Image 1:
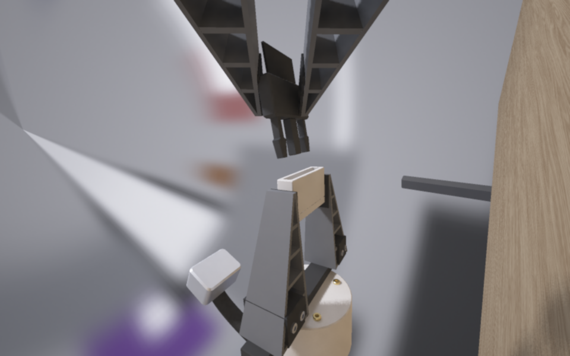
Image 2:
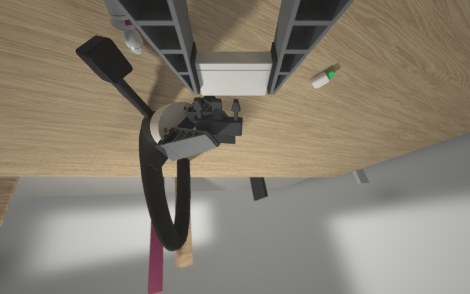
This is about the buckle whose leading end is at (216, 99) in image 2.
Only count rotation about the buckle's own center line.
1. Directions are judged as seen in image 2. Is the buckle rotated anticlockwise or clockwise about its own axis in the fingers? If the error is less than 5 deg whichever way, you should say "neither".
Anticlockwise

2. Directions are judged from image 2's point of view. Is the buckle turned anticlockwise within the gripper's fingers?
Yes
